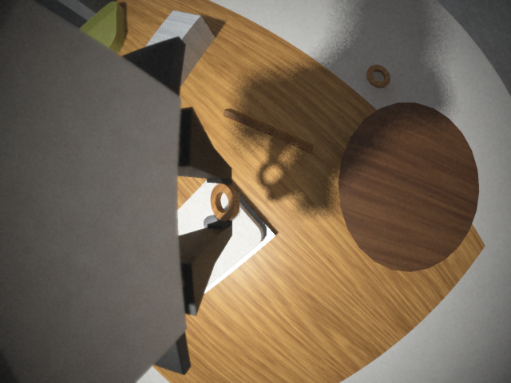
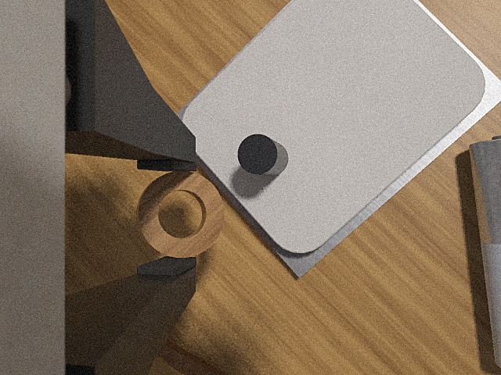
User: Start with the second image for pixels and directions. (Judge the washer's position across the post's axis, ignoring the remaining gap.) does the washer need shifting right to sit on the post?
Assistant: yes
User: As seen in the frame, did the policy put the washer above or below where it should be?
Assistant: Below
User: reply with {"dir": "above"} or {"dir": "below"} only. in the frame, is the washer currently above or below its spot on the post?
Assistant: {"dir": "below"}
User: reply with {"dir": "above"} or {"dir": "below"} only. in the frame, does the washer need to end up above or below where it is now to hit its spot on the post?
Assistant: {"dir": "above"}
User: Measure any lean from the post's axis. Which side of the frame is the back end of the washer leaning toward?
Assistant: Right
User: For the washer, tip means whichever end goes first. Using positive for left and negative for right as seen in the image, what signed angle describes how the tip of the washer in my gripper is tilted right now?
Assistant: 30.6°
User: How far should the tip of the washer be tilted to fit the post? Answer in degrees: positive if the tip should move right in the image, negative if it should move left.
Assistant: +30.6°
